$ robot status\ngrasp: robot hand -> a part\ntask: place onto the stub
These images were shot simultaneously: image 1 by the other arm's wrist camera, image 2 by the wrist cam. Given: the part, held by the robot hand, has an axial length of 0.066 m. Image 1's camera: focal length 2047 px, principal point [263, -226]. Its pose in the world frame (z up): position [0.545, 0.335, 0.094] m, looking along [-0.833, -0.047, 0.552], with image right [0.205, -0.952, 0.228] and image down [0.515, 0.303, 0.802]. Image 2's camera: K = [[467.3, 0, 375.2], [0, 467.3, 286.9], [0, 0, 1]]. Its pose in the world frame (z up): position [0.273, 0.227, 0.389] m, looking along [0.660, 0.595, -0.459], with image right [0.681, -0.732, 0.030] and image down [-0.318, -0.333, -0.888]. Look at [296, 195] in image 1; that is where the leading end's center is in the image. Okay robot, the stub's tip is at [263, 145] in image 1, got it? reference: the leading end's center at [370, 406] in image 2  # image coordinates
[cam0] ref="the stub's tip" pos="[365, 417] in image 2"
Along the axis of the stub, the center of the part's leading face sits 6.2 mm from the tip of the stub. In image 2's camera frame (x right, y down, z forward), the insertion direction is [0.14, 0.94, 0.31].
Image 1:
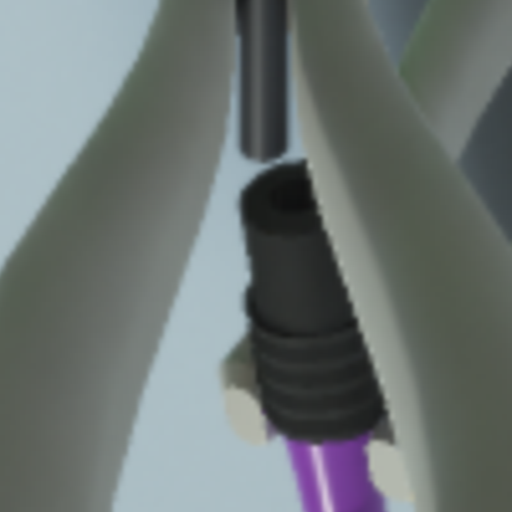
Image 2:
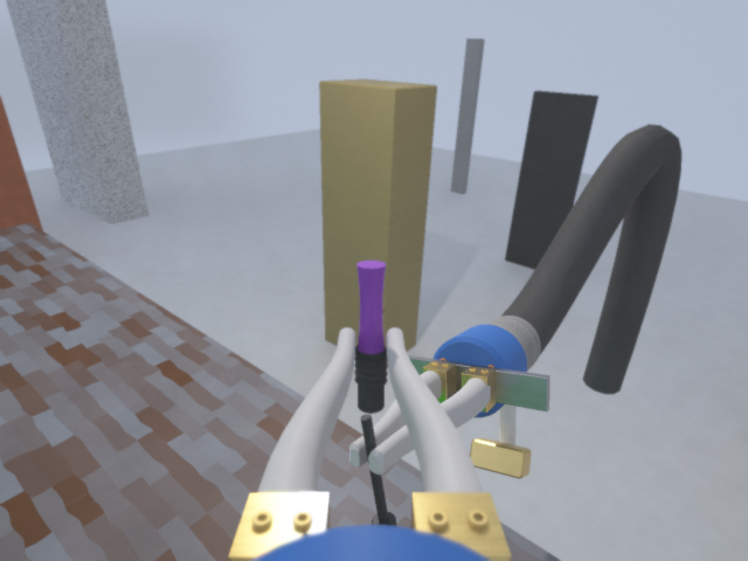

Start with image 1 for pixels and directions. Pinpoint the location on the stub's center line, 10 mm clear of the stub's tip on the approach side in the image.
[263, 218]
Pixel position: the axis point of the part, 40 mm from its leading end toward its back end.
[340, 476]
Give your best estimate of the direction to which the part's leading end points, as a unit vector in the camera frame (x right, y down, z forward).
[-0.13, -0.88, -0.46]
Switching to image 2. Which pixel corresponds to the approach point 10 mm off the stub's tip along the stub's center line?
[362, 398]
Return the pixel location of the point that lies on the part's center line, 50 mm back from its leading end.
[371, 301]
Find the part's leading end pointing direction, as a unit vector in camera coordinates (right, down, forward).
[-0.01, 0.95, 0.32]
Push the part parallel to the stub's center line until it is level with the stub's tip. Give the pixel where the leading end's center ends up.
[372, 418]
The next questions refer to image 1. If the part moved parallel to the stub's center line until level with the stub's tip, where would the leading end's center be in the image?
[296, 149]
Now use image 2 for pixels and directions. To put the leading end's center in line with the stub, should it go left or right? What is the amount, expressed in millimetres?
left, 3 mm
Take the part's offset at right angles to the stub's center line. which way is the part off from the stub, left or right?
right
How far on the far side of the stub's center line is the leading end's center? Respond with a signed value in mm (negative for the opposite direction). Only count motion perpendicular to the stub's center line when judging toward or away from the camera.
-2
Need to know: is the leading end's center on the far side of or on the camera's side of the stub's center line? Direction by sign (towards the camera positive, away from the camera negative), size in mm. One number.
2
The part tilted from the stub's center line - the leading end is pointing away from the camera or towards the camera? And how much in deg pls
away, 1.5°
